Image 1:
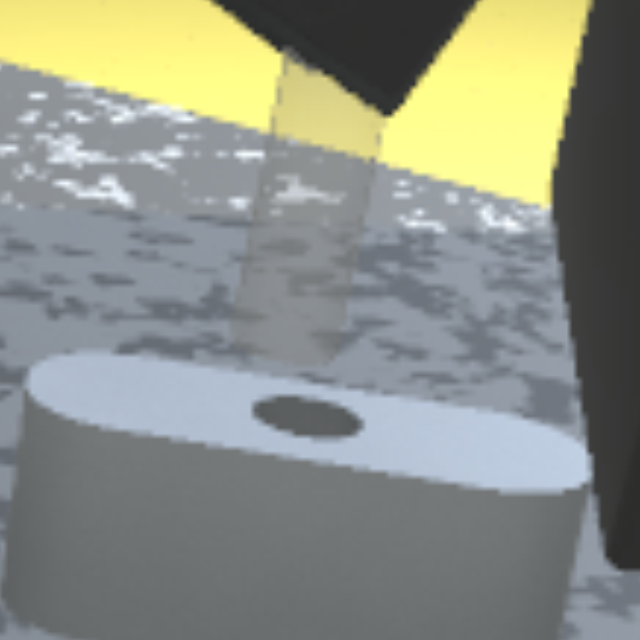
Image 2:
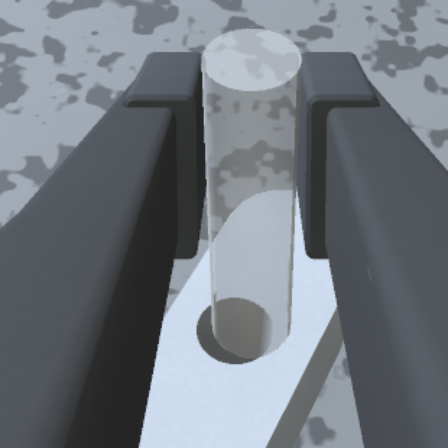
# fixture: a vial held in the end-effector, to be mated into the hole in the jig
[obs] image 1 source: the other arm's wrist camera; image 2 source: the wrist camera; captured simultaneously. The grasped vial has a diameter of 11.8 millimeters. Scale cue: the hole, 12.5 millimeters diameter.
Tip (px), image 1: (282, 349)
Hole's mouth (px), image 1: (307, 417)
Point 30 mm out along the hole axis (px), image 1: (348, 162)
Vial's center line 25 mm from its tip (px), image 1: (326, 130)
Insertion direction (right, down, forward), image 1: [-0.11, 0.94, 0.33]
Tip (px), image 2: (251, 328)
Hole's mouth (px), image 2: (235, 330)
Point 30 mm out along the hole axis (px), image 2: (242, 212)
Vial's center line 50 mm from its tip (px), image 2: (251, 73)
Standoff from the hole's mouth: 0.90 cm
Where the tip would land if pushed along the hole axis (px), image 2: (248, 360)
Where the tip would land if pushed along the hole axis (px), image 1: (270, 425)

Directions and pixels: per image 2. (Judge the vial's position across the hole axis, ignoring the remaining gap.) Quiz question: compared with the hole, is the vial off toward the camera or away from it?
Toward it

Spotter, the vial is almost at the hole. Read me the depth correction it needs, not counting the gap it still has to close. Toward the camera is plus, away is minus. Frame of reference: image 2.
-5.3 mm

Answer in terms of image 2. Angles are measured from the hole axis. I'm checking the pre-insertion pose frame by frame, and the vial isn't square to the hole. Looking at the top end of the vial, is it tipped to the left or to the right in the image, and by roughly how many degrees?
To the left, about 3°

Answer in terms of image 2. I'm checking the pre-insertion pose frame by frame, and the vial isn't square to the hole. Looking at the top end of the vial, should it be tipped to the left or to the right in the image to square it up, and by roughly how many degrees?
To the right, about 3°

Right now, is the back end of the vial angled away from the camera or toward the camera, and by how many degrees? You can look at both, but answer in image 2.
Away from the camera, 4 degrees

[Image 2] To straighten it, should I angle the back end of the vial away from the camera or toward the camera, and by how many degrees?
Toward the camera, 4 degrees
